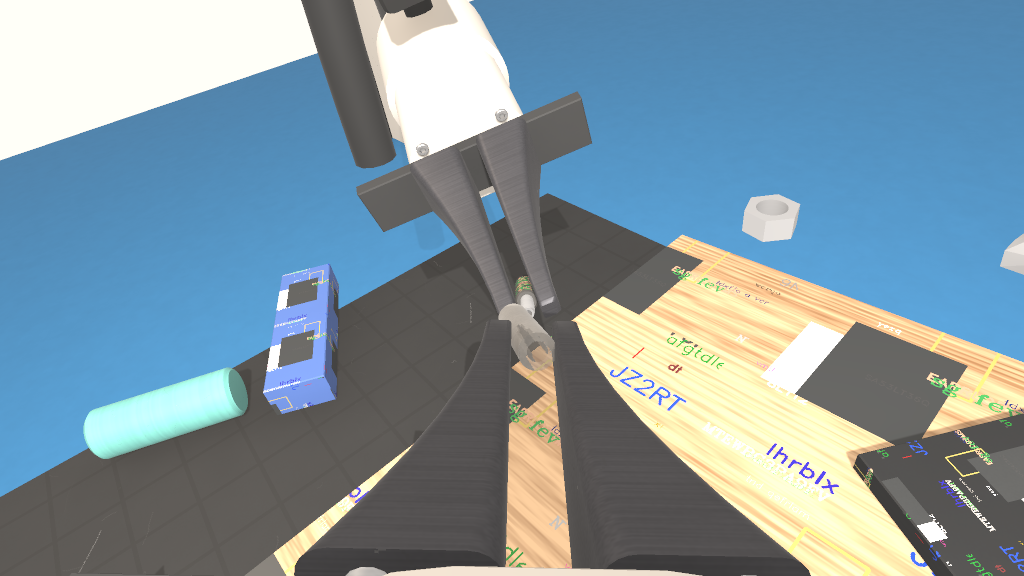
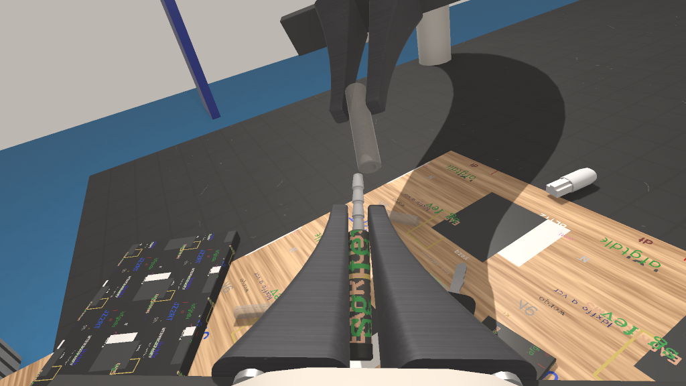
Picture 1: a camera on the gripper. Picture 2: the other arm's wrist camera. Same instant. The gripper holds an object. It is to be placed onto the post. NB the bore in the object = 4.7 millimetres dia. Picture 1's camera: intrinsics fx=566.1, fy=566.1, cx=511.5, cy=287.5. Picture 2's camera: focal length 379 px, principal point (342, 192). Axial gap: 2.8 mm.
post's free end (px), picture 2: (357, 175)
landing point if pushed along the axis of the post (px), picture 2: (370, 174)
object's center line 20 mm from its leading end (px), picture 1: (524, 333)
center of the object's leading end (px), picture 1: (513, 318)
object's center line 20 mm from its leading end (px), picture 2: (361, 124)
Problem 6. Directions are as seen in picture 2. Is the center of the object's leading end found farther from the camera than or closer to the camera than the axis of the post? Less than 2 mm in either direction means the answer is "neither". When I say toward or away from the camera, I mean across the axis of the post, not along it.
neither
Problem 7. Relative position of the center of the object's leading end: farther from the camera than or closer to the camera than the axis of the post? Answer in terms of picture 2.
closer
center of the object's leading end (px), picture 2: (369, 167)
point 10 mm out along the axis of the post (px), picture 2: (357, 152)
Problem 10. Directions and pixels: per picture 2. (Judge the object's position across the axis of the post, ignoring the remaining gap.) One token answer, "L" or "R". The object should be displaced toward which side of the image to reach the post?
L
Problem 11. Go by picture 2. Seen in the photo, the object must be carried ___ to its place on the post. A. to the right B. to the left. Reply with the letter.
B
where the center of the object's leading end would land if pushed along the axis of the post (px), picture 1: (513, 316)
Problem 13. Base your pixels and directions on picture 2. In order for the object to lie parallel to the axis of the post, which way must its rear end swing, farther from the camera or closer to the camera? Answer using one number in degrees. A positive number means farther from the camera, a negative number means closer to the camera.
-3
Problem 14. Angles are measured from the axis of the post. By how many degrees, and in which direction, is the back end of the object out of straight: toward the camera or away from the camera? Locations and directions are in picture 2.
3°, away from the camera
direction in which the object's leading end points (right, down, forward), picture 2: [0.12, 0.87, -0.48]
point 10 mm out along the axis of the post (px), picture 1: (529, 320)
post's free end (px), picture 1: (528, 313)
